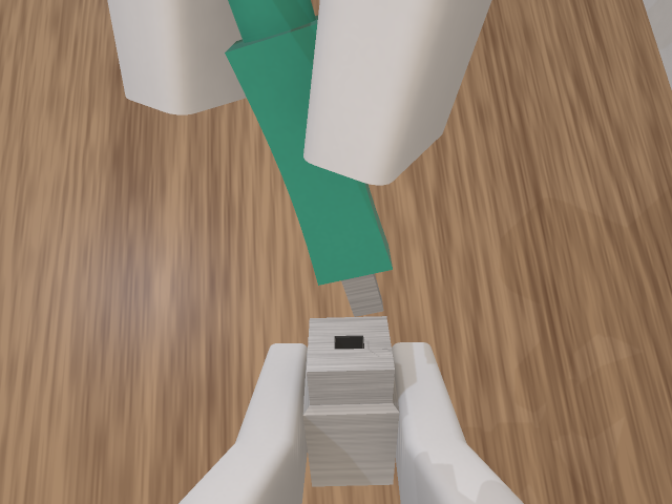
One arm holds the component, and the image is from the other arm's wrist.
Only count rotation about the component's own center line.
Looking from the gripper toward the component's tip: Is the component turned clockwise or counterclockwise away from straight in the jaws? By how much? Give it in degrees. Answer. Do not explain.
Counterclockwise, 30 degrees
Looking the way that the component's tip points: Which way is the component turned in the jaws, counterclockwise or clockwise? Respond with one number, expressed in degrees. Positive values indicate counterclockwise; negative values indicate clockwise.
30
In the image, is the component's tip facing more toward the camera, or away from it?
Away
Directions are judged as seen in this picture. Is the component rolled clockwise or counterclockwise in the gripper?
Counterclockwise
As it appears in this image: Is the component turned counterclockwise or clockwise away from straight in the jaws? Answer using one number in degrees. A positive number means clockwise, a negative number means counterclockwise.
-30
